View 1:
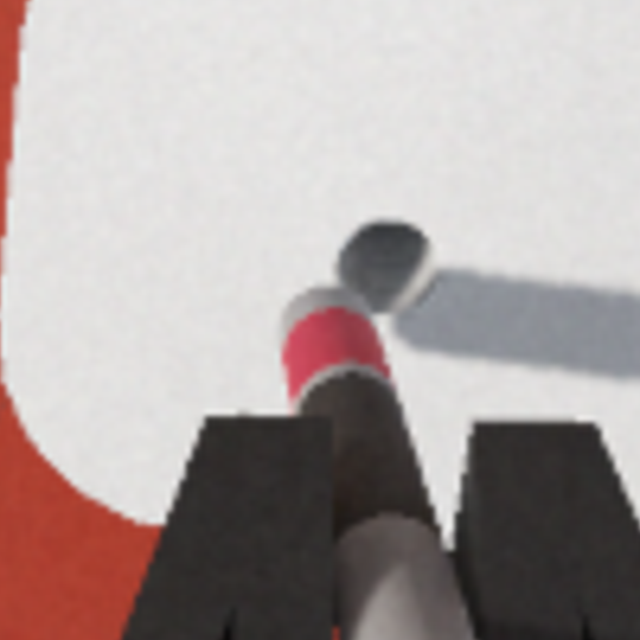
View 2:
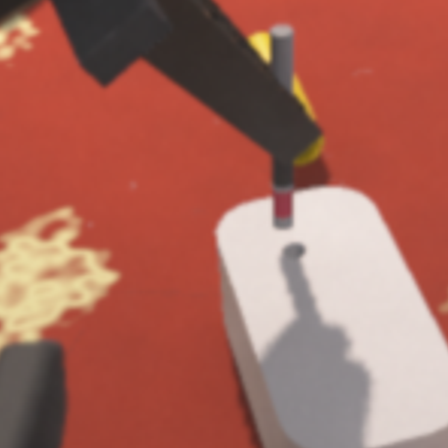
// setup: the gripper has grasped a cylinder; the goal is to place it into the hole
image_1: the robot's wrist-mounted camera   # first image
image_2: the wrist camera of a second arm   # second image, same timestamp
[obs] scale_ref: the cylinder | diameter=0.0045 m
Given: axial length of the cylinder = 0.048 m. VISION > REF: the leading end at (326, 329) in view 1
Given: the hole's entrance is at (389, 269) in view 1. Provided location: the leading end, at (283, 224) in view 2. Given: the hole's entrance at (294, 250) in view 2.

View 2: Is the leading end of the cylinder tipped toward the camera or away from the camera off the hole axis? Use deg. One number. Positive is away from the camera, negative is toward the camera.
1.5
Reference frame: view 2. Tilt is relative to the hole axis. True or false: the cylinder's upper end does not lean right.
false
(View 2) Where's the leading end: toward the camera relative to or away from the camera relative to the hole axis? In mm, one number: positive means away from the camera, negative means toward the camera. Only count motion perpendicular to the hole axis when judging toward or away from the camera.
2.7
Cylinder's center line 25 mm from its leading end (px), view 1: (387, 567)
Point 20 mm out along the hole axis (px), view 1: (428, 441)
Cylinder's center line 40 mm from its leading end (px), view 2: (281, 64)
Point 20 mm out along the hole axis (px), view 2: (291, 172)
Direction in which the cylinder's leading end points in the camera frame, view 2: [-0.02, 0.87, 0.50]
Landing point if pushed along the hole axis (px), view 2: (283, 242)
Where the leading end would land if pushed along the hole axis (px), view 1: (321, 293)
